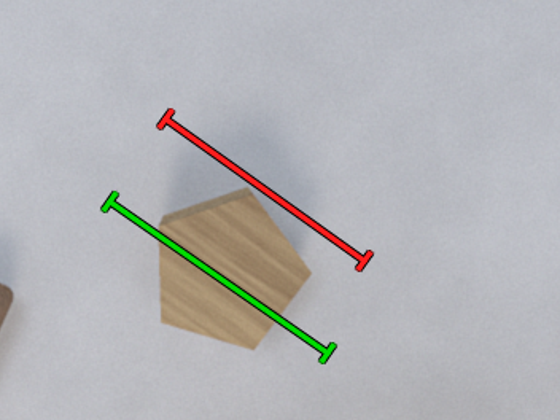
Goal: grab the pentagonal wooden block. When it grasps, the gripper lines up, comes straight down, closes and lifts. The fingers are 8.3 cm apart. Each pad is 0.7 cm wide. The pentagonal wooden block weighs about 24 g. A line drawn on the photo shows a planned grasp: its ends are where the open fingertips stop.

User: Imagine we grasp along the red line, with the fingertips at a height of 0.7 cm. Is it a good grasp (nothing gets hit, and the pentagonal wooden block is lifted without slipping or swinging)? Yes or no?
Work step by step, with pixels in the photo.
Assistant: Open fingertips: [165, 118] and [364, 260]
Way in: clear.
The fingers overlap it by 1.7 cm from their tips.
They only catch its edge, so the first finger pushes it aside.
Answer: No
